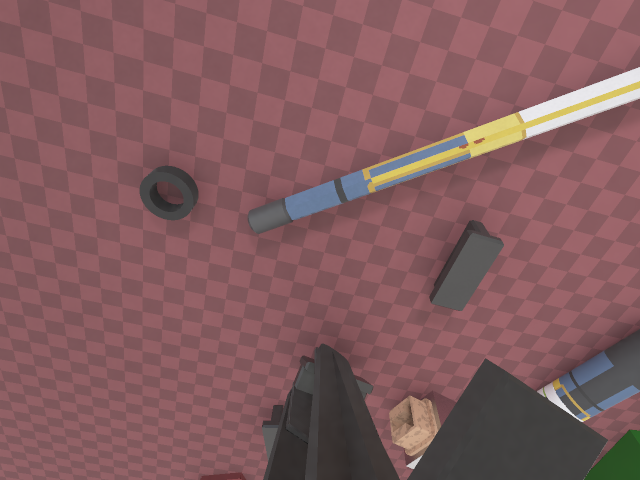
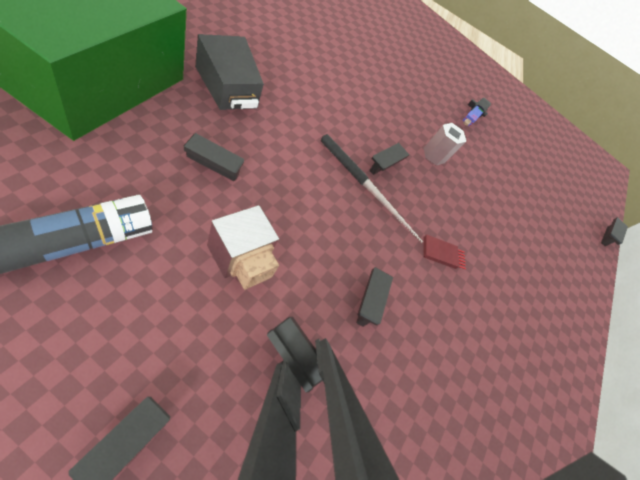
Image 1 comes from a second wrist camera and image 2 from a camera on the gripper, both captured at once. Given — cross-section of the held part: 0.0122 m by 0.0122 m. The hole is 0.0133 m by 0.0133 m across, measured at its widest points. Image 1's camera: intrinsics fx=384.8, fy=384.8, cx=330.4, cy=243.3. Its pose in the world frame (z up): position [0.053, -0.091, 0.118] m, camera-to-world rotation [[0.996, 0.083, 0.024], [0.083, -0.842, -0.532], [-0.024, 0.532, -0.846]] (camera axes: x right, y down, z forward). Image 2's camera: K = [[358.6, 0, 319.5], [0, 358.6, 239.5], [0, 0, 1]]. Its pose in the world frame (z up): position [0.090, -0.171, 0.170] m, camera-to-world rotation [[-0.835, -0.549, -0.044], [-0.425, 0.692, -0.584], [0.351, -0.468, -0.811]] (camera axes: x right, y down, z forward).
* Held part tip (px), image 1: (364, 396)
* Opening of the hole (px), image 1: (401, 418)
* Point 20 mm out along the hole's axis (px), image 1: (366, 402)
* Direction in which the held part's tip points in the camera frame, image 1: [0.88, 0.41, 0.24]
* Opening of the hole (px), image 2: (261, 277)
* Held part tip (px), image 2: (280, 323)
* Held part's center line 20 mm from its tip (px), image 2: (305, 360)
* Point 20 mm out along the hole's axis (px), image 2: (281, 313)
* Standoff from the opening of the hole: 23.6 mm
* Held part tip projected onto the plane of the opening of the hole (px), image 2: (255, 279)
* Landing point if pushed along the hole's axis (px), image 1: (406, 415)

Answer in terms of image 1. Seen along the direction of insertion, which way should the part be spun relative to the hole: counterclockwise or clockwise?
It should be spun clockwise.

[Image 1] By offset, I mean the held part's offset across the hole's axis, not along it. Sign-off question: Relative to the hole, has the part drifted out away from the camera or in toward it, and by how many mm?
In toward the camera, 2.5 mm

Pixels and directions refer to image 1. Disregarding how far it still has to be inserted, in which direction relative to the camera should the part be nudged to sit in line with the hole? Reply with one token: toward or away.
away

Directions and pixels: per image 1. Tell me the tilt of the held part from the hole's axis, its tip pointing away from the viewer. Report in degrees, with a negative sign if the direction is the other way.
-4

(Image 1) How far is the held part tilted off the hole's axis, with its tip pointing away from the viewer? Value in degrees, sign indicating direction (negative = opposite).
-4

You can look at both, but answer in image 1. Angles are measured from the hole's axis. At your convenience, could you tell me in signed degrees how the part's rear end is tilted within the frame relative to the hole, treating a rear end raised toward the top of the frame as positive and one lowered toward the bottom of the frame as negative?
-4°
